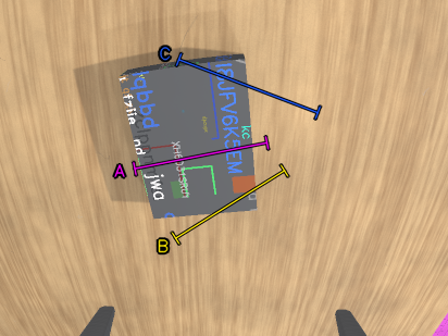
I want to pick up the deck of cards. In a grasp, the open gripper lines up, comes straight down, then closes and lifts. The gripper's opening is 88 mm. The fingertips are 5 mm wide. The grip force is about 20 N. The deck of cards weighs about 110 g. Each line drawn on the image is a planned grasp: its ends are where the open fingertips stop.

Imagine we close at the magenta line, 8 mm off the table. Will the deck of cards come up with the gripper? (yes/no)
yes
